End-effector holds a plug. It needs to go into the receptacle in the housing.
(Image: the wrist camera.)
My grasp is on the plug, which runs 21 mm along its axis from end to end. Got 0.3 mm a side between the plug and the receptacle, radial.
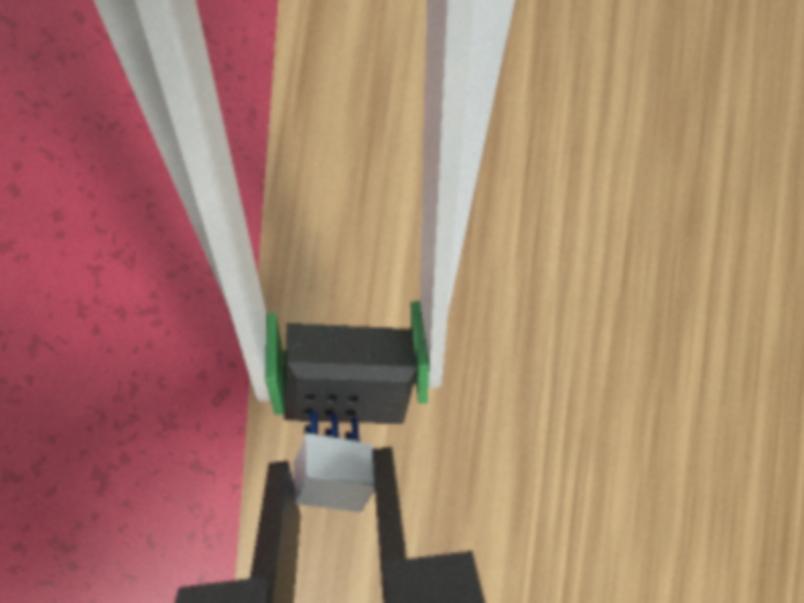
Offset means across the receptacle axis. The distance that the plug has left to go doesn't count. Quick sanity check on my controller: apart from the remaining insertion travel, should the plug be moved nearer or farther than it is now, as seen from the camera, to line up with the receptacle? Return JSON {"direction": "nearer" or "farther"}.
{"direction": "nearer"}
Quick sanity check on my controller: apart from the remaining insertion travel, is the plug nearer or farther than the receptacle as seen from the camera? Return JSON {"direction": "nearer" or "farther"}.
{"direction": "farther"}
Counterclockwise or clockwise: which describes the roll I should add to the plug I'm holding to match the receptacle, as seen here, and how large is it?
Counterclockwise, 12°.
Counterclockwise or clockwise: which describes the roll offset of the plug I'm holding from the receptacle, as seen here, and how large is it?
Clockwise, 12°.
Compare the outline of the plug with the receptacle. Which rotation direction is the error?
Clockwise
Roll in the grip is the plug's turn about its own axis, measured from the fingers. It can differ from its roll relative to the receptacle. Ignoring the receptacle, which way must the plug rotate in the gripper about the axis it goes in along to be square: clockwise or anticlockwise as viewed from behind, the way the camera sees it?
anticlockwise
